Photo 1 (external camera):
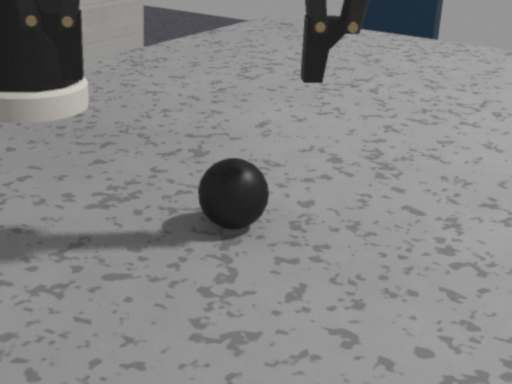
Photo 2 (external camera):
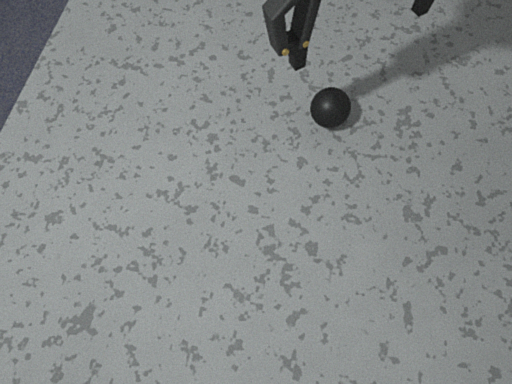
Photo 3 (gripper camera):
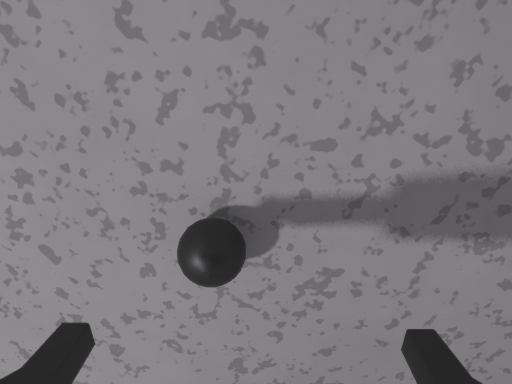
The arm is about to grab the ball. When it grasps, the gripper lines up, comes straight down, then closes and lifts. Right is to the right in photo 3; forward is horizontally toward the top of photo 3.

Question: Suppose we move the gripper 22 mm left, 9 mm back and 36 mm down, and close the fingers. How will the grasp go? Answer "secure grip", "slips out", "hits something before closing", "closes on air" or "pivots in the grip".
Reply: closes on air
